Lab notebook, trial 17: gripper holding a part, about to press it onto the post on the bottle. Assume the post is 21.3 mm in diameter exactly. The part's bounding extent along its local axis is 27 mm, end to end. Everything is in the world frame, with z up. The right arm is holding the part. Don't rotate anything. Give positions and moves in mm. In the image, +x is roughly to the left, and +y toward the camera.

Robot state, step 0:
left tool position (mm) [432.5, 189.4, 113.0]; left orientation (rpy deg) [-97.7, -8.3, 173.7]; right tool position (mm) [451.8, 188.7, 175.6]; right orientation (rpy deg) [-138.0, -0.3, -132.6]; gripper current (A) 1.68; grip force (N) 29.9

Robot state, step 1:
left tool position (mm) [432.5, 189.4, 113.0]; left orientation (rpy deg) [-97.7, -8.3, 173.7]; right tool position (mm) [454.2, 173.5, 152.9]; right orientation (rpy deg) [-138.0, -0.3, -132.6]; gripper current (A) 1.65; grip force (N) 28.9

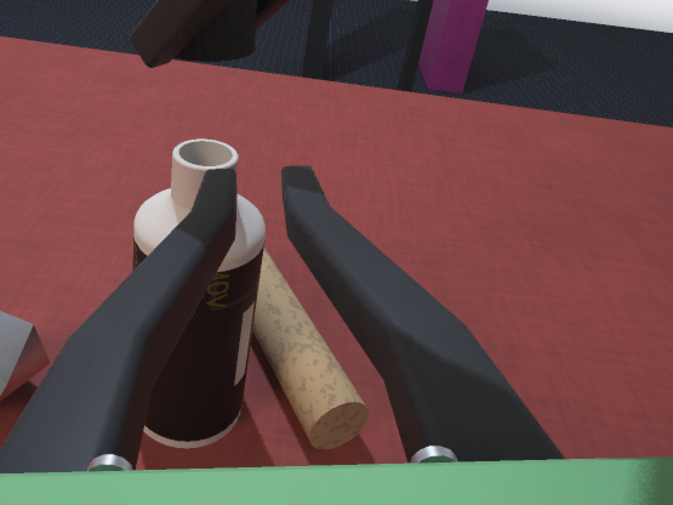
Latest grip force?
28.9 N

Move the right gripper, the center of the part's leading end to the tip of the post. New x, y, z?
[452.4, 169.9, 117.0]

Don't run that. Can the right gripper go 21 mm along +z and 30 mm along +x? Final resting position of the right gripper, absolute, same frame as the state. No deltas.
[484.2, 173.5, 173.9]
